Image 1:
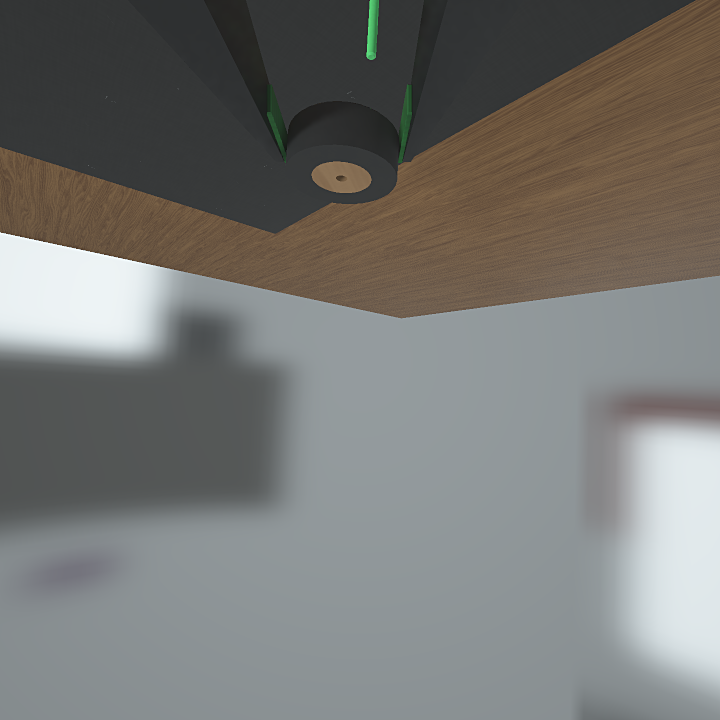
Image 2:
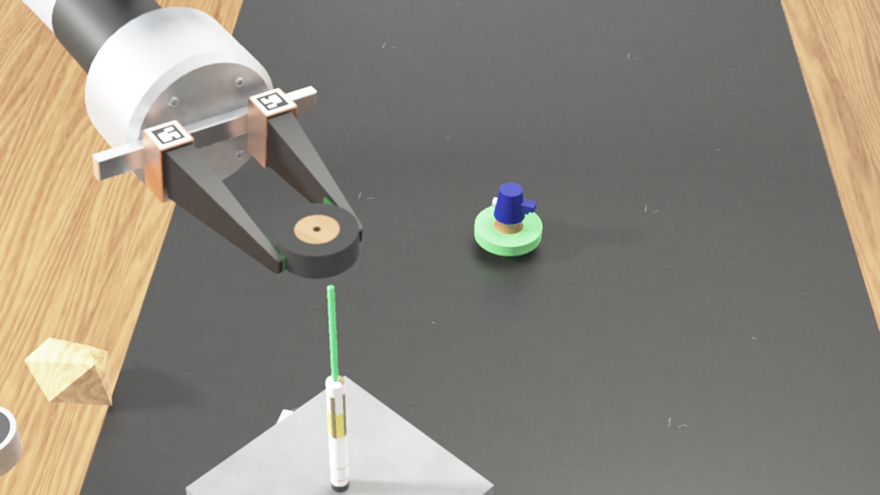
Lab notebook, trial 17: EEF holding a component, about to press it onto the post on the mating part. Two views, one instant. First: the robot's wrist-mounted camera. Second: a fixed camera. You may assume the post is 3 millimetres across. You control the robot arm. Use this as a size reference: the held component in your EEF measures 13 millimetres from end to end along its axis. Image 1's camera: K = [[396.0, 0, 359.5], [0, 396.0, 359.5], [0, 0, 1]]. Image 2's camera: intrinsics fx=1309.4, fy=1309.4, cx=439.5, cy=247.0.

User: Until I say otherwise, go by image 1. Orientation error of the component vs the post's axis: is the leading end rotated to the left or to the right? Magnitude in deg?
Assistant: 0°
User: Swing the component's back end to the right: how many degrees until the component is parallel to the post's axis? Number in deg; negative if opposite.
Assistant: 0
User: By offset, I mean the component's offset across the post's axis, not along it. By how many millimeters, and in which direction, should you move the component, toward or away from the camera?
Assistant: 3.4 mm toward the camera
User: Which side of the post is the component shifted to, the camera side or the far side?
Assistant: The far side, 3.4 mm.
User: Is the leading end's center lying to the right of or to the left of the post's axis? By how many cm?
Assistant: 0.71 cm left
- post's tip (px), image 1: [371, 57]
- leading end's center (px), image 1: [344, 138]
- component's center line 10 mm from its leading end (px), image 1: [342, 168]
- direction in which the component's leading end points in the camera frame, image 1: [0.06, -1.00, 0.06]
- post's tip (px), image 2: [330, 286]
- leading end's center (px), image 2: [318, 252]
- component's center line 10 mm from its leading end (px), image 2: [317, 235]
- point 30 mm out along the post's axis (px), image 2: [328, 235]
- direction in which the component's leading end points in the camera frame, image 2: [-0.02, 0.76, 0.64]
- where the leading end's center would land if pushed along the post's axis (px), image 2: [320, 296]
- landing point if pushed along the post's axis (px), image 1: [348, 63]
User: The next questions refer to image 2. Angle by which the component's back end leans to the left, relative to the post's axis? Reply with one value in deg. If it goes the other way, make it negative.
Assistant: 0
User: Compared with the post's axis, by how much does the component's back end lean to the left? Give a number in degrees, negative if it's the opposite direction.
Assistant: 0
